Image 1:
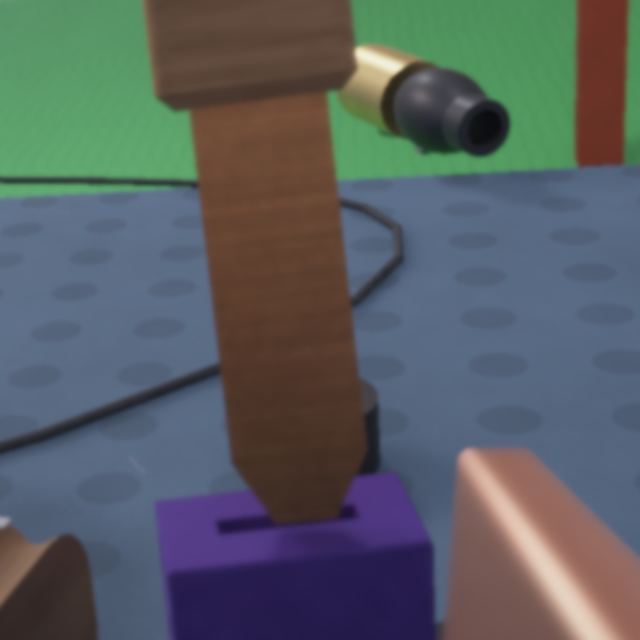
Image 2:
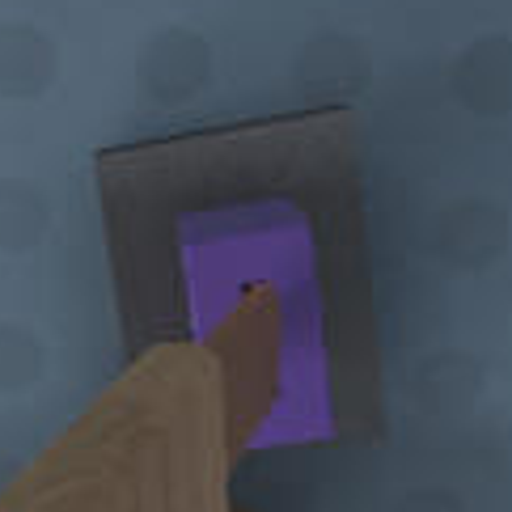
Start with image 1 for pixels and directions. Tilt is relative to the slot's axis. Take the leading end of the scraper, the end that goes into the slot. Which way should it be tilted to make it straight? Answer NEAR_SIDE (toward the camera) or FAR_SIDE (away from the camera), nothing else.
FAR_SIDE

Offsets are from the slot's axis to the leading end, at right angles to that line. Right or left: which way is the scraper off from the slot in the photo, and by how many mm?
Right, 2.2 mm

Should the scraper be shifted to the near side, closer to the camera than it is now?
No

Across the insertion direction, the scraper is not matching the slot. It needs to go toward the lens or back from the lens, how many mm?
Back from the lens, 2.1 mm.

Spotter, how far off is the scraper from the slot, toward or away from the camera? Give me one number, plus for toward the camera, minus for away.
+2.1 mm

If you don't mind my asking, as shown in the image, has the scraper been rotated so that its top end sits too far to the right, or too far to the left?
Its top end sits 3° too far to the left.

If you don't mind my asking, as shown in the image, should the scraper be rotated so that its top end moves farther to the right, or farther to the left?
Its top end should move 3° farther to the right.

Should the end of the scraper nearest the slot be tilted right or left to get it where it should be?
left
